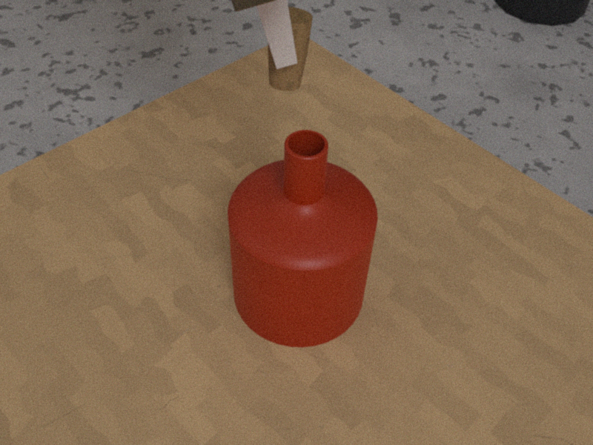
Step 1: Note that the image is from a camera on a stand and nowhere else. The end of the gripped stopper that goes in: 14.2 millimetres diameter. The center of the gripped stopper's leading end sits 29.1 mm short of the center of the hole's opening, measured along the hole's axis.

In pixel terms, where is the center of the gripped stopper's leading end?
(284, 83)
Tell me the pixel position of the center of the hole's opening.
(306, 143)
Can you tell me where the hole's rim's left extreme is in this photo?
(288, 142)
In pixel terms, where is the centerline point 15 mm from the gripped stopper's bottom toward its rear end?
(288, 45)
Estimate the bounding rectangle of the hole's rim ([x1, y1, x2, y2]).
[288, 131, 324, 156]
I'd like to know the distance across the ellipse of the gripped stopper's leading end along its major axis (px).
31
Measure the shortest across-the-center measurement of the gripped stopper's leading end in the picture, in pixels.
15
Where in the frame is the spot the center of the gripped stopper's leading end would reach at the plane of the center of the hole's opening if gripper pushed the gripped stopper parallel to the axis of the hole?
(283, 143)
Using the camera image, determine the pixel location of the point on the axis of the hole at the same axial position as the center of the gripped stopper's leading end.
(309, 83)
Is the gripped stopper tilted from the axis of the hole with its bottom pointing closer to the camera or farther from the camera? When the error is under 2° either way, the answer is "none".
closer
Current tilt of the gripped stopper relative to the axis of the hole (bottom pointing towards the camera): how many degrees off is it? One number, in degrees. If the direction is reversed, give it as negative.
+9.3
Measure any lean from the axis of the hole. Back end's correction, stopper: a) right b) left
b
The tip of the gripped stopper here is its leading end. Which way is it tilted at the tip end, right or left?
left
